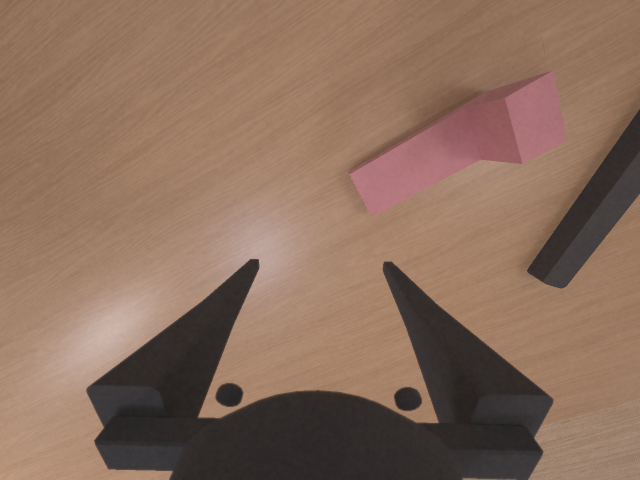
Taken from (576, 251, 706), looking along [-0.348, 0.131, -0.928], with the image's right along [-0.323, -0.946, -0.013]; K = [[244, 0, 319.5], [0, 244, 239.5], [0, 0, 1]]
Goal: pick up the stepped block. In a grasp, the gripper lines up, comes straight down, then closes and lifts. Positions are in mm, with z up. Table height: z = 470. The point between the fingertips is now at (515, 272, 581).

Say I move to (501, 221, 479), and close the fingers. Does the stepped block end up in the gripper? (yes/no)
no
